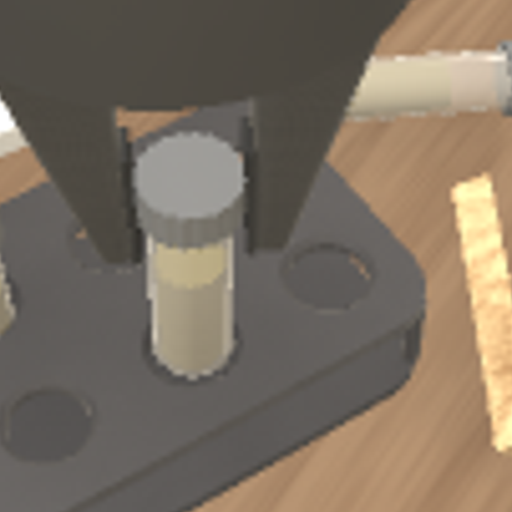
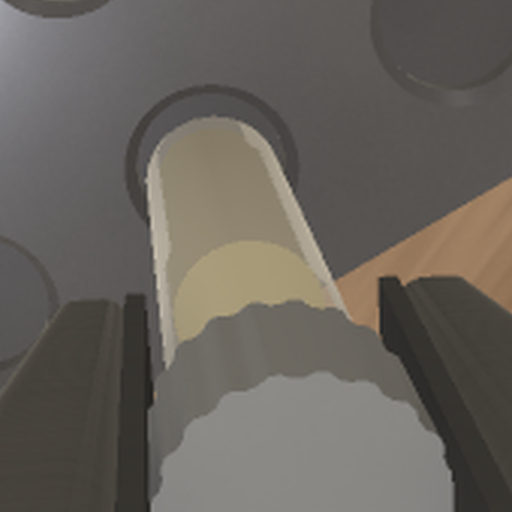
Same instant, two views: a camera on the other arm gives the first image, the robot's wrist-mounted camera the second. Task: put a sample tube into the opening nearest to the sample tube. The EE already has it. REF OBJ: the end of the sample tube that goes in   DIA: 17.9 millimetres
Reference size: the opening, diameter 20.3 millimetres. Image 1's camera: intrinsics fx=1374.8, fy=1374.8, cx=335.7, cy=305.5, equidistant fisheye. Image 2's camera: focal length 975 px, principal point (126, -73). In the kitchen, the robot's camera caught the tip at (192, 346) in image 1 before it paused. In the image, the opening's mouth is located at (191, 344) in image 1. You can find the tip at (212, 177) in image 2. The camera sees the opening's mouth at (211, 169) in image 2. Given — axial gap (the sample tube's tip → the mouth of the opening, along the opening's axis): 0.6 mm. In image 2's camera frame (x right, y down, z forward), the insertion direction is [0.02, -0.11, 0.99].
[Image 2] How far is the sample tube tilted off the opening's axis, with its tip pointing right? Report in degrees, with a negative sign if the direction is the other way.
-2
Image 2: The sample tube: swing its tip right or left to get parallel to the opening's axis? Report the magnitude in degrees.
right, 2°
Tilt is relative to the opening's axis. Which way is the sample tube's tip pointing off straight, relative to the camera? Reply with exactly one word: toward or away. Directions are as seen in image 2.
toward
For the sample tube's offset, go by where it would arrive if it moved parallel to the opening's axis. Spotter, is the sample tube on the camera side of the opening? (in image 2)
No
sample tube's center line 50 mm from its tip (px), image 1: (190, 212)
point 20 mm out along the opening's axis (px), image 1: (187, 293)
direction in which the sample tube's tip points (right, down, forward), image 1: [-0.08, 0.57, 0.82]
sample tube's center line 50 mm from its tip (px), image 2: (276, 411)
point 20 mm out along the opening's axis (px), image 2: (222, 232)
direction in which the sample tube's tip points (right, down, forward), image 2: [-0.02, -0.14, 0.99]
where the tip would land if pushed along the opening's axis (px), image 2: (212, 176)
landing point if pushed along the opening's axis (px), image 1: (192, 347)
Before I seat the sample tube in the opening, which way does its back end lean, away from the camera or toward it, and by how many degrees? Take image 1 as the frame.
Toward the camera, by 2 degrees.
